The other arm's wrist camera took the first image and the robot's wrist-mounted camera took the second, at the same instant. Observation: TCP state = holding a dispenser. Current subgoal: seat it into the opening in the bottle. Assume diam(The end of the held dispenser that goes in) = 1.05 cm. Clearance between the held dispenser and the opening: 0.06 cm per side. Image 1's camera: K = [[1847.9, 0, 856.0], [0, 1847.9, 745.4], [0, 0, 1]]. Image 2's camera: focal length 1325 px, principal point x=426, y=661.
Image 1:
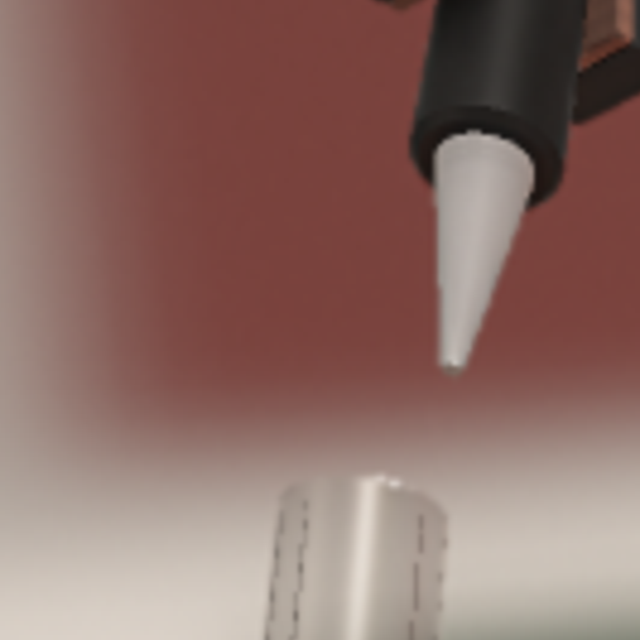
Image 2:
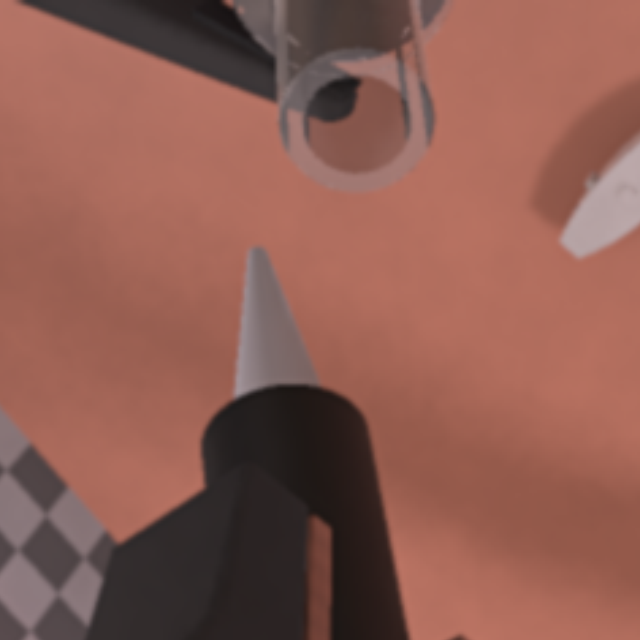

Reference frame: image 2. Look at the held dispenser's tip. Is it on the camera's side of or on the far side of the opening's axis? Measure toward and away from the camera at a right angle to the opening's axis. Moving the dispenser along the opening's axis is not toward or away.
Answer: Far side
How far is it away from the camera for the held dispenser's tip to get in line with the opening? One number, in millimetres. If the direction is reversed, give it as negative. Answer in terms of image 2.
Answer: -8
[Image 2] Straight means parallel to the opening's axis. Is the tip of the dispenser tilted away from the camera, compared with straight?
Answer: No
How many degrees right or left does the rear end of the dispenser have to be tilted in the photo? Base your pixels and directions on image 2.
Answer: 5° left.
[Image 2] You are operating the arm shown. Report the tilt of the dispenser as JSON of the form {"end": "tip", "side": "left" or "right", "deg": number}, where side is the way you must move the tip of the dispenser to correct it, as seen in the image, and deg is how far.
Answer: {"end": "tip", "side": "right", "deg": 5}
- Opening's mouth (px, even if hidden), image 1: x=365, y=511
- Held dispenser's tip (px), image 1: x=452, y=370
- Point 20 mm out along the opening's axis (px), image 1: x=380, y=341
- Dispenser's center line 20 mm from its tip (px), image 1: x=478, y=213
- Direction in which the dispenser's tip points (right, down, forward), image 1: [-0.05, 0.91, -0.41]
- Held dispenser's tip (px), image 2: x=257, y=254
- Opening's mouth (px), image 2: x=357, y=125
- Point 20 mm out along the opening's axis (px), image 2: x=367, y=241
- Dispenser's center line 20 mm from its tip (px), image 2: x=278, y=390
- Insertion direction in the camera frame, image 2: [-0.08, -0.81, 0.58]
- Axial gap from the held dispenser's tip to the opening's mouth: 11 mm
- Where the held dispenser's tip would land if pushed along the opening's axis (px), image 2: x=256, y=192
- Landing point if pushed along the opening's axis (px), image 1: x=444, y=469
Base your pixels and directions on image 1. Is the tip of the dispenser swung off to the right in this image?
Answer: No.
